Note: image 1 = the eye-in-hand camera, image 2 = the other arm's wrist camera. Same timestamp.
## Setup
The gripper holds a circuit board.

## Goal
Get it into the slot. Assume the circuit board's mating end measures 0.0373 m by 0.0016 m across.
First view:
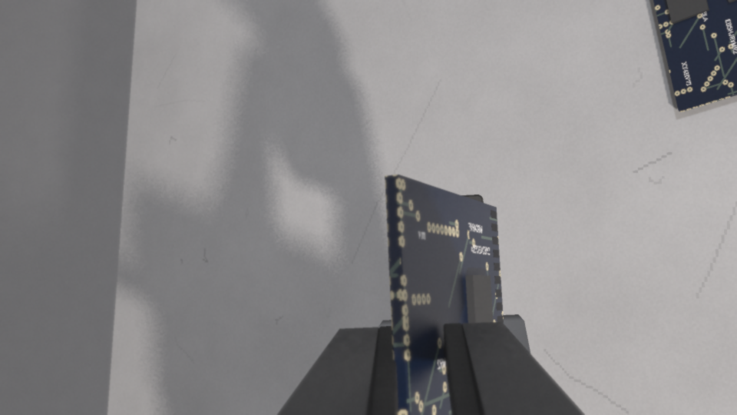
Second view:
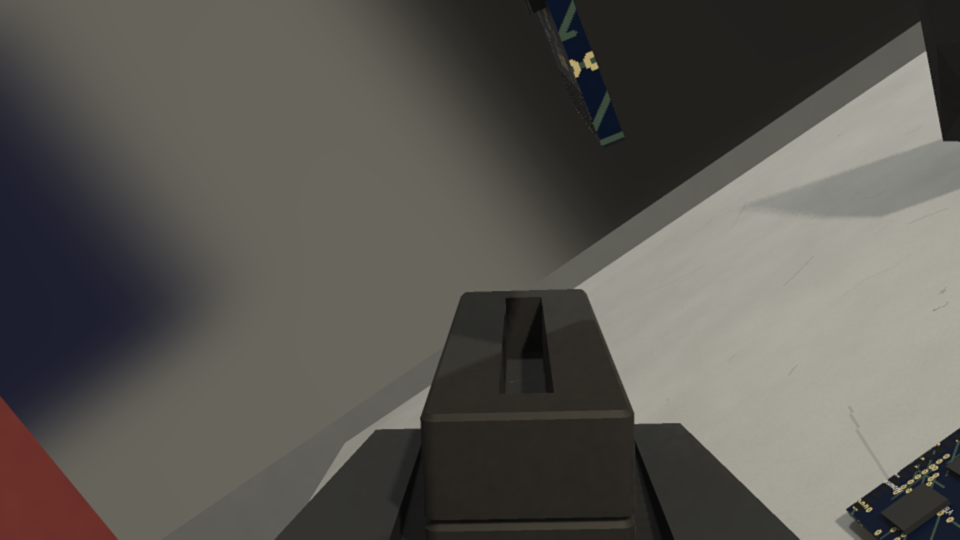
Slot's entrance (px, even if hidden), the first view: [453, 331]
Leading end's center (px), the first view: [499, 328]
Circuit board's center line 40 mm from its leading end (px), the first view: [405, 347]
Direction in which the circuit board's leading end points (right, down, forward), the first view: [0.40, 0.08, 0.91]
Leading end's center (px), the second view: [593, 119]
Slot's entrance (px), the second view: [524, 334]
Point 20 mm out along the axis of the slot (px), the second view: [518, 104]
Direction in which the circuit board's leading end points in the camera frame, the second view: [0.38, 0.90, 0.21]
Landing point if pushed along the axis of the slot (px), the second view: [597, 334]
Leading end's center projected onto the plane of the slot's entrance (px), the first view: [489, 333]
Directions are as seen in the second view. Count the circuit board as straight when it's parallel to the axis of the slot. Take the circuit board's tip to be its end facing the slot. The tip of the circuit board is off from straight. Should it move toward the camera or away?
toward
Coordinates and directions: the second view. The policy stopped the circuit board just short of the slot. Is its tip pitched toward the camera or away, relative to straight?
Its tip is pitched away from the camera.
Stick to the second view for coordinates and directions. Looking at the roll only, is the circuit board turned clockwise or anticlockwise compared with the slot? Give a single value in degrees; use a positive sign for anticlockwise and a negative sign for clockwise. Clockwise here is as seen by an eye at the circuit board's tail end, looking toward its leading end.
-1
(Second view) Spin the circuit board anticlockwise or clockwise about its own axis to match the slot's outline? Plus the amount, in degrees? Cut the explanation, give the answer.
Anticlockwise, 1 deg
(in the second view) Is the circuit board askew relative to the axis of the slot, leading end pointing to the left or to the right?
Right
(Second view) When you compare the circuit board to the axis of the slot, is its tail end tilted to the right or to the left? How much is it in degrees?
Left, 20 deg
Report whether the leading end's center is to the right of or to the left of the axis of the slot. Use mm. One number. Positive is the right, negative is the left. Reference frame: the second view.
6
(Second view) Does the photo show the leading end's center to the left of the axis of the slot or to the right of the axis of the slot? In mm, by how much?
Right, 6 mm
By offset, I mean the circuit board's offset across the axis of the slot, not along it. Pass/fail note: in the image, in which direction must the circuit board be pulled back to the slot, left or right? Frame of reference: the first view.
Left
